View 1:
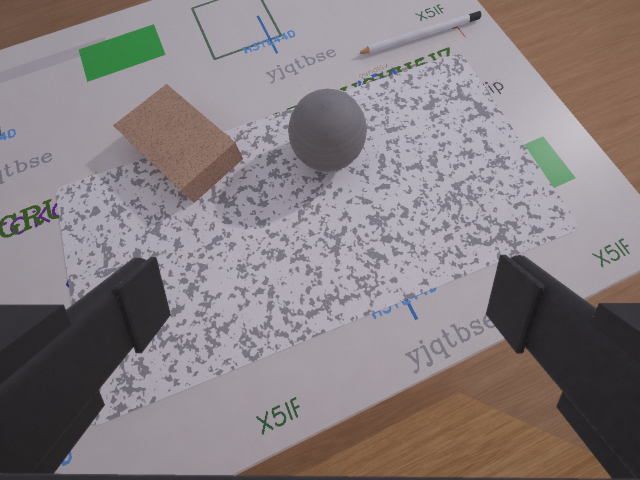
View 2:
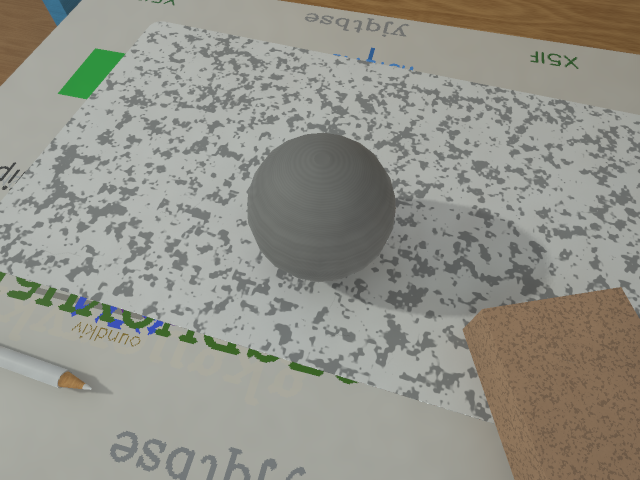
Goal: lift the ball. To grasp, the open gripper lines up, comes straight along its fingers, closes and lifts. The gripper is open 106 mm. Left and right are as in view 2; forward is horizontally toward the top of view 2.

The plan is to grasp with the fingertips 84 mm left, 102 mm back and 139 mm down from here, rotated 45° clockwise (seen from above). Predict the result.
It's held firmly, and lifts cleanly.
